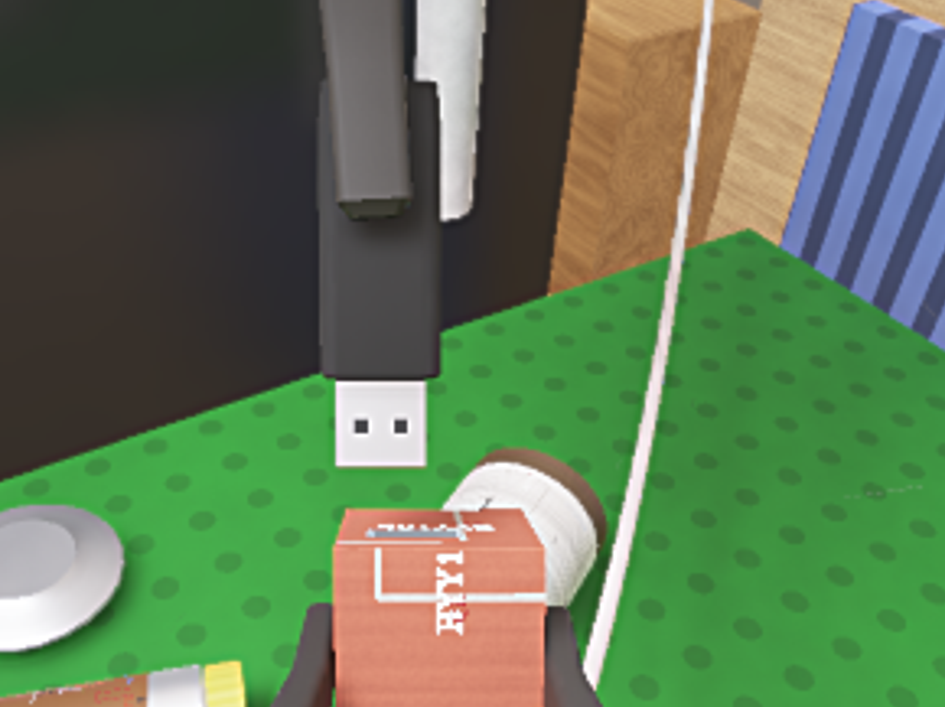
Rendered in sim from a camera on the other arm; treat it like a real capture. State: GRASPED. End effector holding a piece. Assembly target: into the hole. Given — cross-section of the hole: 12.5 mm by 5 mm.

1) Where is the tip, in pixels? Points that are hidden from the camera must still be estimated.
[381, 465]
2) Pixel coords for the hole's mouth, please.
[414, 533]
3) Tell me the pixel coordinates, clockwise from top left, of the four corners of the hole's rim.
[371, 530], [456, 529], [458, 537], [370, 537]
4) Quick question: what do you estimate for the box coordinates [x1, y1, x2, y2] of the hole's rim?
[370, 529, 458, 537]
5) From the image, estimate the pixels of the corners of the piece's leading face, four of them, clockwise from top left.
[338, 463], [425, 463], [425, 468], [336, 468]
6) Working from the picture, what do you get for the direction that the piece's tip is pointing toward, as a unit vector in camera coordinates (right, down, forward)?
[0.00, 0.99, 0.13]
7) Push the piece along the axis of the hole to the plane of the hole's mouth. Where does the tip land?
[381, 543]
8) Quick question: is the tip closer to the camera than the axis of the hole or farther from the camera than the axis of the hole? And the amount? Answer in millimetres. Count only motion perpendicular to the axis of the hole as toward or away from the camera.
Hard to tell from this view: probably between 11 mm closer and 1 mm closer. I'd look again from closer, or from another side.
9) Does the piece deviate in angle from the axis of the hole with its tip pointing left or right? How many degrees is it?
0 deg
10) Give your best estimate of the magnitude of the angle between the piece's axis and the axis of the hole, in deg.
0 deg
